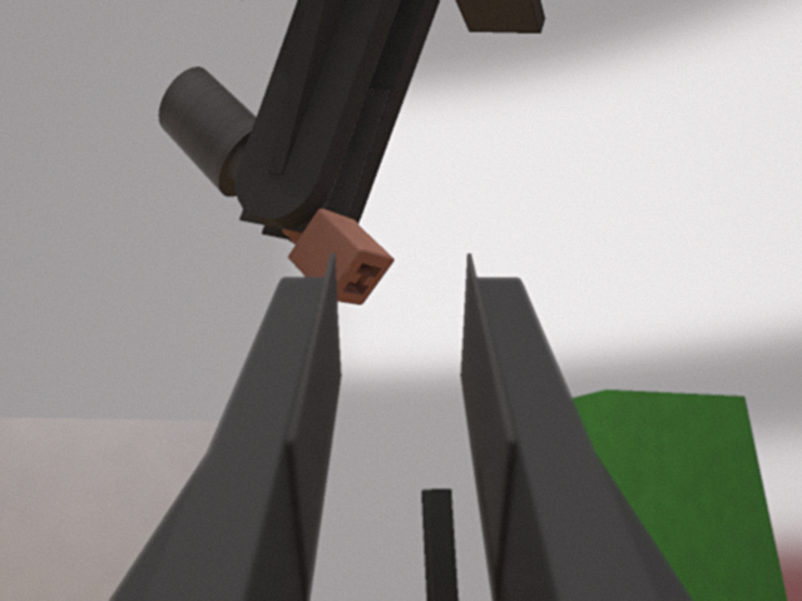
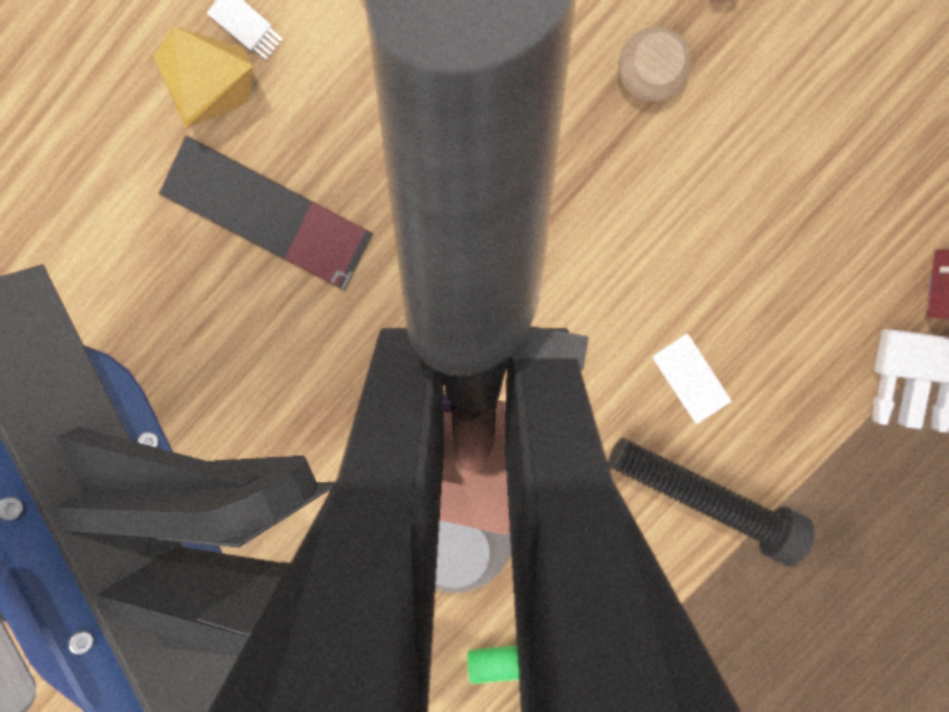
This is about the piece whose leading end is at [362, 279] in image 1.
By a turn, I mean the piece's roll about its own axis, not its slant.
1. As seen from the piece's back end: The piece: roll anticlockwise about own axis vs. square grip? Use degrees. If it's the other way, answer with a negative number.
-13
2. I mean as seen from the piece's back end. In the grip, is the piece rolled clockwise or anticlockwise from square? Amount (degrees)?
clockwise, 13°
